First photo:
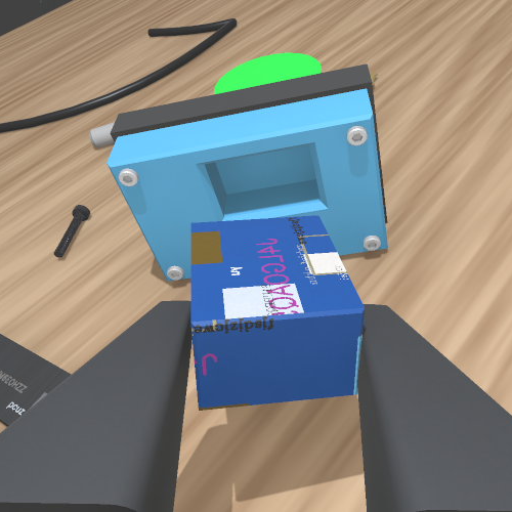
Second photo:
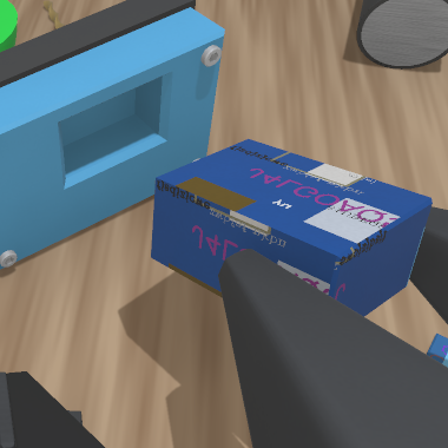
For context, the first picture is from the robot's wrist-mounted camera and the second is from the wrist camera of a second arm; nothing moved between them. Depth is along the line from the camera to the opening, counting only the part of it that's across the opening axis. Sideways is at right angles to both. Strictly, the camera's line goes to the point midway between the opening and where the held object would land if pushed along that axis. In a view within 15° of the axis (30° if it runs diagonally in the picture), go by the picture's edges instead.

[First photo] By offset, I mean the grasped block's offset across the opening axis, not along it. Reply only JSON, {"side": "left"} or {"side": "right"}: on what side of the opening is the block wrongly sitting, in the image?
{"side": "left"}
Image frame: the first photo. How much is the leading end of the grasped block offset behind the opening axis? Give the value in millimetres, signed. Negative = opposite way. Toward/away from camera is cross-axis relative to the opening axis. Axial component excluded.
-5
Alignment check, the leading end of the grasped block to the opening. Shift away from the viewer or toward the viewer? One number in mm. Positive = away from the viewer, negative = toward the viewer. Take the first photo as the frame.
5
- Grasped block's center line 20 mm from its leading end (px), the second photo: (268, 226)
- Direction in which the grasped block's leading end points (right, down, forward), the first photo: [-0.14, -0.45, 0.88]
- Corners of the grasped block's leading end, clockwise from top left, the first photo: (194, 224), (315, 216), (313, 283), (199, 291)
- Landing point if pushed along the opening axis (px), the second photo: (116, 119)
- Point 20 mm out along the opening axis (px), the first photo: (262, 227)
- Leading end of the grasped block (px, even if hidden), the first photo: (256, 255)
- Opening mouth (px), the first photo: (264, 187)
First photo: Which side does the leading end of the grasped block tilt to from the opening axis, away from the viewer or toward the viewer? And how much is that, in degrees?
15.7° away
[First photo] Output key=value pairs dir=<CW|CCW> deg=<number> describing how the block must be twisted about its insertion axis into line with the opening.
dir=CCW deg=13.2
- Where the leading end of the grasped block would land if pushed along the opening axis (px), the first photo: (260, 175)
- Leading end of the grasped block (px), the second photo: (198, 196)
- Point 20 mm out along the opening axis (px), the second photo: (157, 171)
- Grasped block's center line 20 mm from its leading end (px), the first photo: (265, 295)
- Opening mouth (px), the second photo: (116, 132)
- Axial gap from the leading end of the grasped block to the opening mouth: 37 mm
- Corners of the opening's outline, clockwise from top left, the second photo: (64, 125), (166, 79), (162, 138), (69, 182)
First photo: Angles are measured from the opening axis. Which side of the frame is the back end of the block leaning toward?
Right
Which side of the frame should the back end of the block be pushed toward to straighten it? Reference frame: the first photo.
Left
